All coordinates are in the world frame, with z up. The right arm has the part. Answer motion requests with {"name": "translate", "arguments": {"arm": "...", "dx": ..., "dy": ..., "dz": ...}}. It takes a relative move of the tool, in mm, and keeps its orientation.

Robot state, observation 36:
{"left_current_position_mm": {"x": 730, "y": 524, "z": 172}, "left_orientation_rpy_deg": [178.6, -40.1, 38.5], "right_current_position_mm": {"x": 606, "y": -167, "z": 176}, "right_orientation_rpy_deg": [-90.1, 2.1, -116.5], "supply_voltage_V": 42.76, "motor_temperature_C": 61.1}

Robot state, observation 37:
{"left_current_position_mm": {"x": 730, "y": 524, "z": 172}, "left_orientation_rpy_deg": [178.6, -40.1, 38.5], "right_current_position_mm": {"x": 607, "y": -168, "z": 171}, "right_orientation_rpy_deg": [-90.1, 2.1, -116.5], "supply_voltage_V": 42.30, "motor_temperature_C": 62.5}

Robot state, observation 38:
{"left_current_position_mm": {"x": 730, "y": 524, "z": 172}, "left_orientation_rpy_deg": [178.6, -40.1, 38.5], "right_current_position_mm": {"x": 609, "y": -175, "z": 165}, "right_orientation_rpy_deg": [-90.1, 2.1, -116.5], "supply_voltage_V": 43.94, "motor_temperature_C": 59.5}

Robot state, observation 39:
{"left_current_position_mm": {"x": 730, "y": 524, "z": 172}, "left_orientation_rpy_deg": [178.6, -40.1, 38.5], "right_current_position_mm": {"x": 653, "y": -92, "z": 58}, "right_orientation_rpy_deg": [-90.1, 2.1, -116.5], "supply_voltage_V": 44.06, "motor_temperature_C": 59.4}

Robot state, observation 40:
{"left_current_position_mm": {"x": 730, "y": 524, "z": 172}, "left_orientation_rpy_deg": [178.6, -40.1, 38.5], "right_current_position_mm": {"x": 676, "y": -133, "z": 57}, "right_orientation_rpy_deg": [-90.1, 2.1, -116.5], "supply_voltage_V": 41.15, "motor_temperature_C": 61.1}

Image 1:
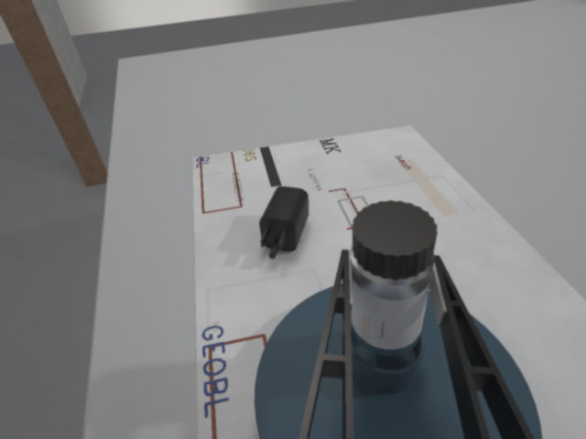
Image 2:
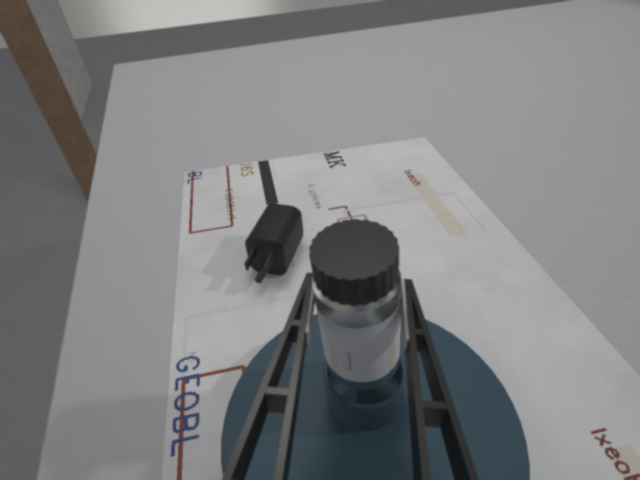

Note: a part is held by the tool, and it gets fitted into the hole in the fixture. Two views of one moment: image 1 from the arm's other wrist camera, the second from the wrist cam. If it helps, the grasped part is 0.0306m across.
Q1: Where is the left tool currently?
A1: {"x": 730, "y": 524, "z": 172}

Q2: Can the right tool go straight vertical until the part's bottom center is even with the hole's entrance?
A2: {"name": "translate", "arguments": {"arm": "right", "dx": 0, "dy": 0, "dz": -8}}
